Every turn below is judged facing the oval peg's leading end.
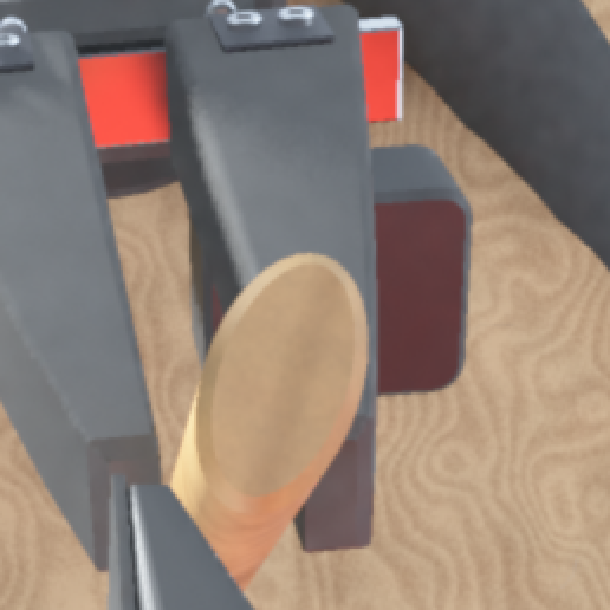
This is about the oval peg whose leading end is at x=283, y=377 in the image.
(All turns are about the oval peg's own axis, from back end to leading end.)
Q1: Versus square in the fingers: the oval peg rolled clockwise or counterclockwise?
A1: Clockwise
